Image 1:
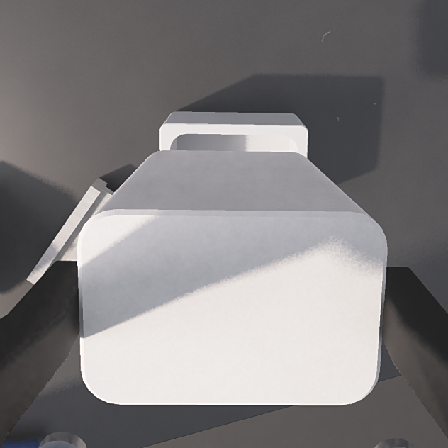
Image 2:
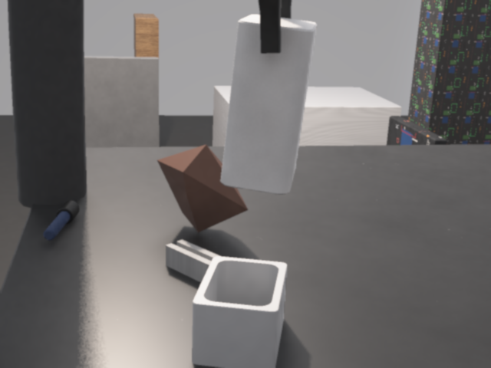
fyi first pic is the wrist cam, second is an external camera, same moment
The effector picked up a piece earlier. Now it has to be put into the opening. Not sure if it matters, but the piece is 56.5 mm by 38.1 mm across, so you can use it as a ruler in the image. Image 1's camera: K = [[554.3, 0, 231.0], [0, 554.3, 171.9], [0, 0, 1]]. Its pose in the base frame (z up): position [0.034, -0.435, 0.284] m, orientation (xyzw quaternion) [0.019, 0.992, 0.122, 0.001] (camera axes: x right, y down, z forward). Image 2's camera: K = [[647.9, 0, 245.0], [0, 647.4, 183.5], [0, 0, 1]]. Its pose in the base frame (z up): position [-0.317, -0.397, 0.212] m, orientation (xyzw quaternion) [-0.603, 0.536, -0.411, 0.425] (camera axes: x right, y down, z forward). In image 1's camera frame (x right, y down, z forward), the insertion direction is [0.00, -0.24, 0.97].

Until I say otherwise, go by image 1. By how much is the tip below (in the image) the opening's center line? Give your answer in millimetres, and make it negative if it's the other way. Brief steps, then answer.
Tip at (227, 206), opening at (233, 176)
Gap along the axis ≈ 66.3 mm
Pushed straight in, it lands at (228, 162)
Its miss has a component of 14.3 px up in the image
Scale that way ≈ 2.13 px/mm
Offset = 14.3 / 2.13 = 6.7 mm
=> -6.7

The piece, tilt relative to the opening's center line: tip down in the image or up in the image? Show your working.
Tip at (227, 206)
50 mm back along its center line: (229, 251)
If it were straight, that would be at (226, 267)
The difference has a component of 14.9 px up in the image
At about 3.73 px/mm, that's 14.9 / 3.73 = 4.0 mm
Its tail end leans asin(4.0 / 50) = 5° that way, so its tip points down in the image
=> down

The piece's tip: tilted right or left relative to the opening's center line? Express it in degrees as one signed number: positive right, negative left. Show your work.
Tip at (227, 206)
50 mm back along its center line: (229, 251)
If it were straight, that would be at (226, 267)
The difference has a component of 3.1 px right
At about 4.0 px/mm, that's 3.1 / 4.0 = 0.8 mm
Its tail end leans asin(0.8 / 50) = 1° that way, so its tip points left
=> -1
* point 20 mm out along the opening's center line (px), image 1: (233, 188)
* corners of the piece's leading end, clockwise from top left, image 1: (145, 152), (310, 154), (306, 258), (146, 257)
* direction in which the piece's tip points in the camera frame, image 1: [-0.02, -0.16, 0.99]
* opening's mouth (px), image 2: (243, 281)
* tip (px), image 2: (259, 175)
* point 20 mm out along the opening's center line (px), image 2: (244, 250)
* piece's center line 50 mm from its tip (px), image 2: (271, 89)
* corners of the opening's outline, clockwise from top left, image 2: (219, 259), (280, 264), (270, 307), (201, 300)
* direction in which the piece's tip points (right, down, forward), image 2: [-0.12, 0.94, 0.32]
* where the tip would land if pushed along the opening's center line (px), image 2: (254, 280)

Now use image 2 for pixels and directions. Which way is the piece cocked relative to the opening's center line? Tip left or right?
left

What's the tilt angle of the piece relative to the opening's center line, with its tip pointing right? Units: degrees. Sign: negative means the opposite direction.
-4

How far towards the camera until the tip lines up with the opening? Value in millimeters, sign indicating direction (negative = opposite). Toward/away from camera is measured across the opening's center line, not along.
1.8

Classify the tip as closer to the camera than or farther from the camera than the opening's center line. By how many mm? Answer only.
farther, 1.8 mm
